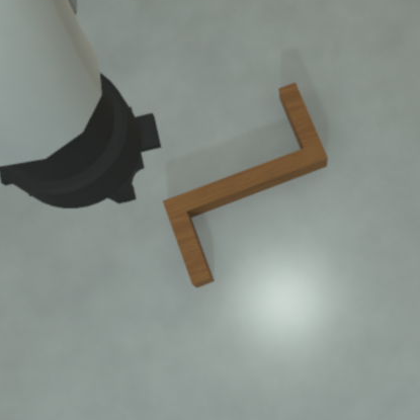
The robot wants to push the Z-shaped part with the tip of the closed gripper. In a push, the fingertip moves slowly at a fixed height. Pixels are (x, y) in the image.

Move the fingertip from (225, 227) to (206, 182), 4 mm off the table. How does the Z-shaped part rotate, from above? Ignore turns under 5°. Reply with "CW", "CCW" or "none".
CW

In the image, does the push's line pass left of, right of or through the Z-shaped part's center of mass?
Left of it

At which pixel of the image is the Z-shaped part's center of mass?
(247, 183)

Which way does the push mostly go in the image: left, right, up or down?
up
